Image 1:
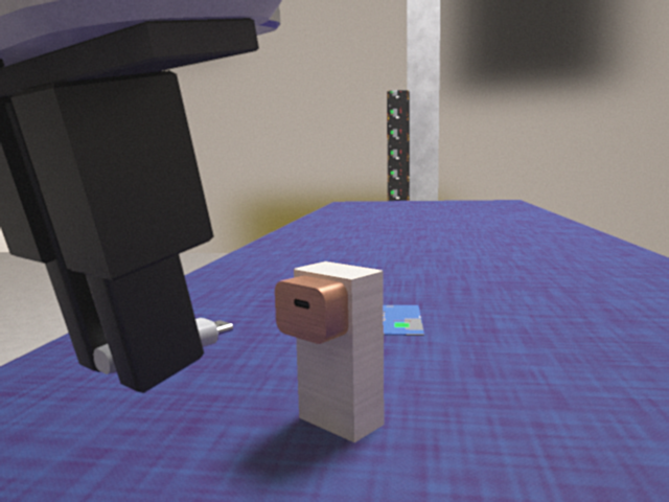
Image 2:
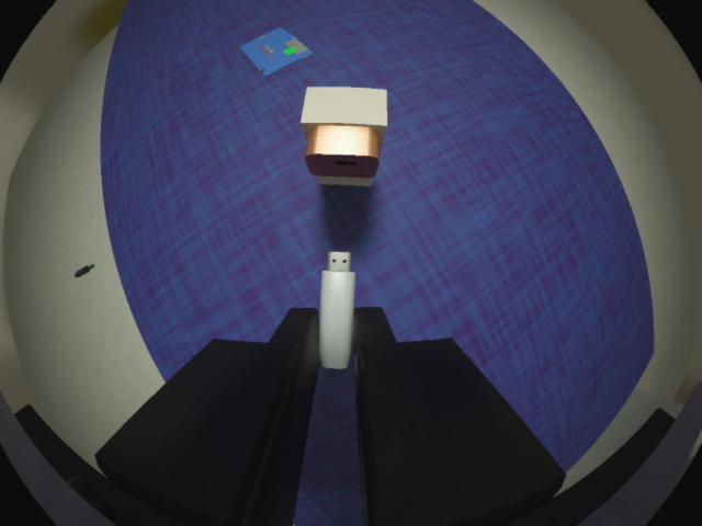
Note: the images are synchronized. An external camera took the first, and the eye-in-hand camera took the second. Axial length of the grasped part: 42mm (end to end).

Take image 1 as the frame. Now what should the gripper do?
It's lined up and straight, so guide it straight in.

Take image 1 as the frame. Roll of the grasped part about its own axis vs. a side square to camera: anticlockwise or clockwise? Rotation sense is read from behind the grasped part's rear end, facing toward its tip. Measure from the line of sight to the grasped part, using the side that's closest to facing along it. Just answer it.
clockwise
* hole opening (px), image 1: (301, 303)
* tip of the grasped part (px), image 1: (226, 325)
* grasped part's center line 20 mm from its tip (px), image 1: (172, 340)
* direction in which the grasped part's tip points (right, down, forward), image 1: [0.68, -0.14, 0.72]
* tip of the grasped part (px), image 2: (339, 251)
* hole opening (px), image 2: (346, 163)
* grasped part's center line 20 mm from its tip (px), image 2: (337, 307)
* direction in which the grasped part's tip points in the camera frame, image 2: [0.05, -1.00, 0.05]
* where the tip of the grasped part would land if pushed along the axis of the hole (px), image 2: (345, 163)
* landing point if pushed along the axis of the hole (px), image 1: (301, 303)
